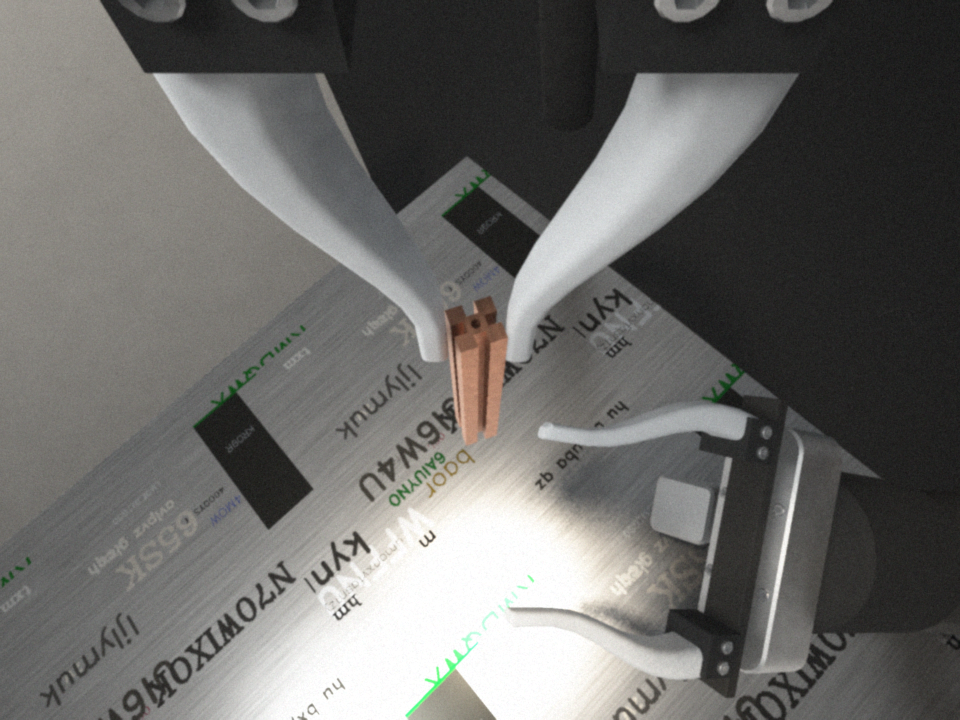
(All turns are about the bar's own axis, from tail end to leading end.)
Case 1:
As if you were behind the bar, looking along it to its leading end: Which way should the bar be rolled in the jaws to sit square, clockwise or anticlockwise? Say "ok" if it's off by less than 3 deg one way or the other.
Clockwise
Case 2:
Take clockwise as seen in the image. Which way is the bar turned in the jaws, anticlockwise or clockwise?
Anticlockwise
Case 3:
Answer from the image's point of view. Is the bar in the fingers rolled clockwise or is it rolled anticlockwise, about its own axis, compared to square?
Anticlockwise
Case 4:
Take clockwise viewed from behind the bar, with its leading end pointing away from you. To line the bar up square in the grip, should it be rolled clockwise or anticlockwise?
Clockwise
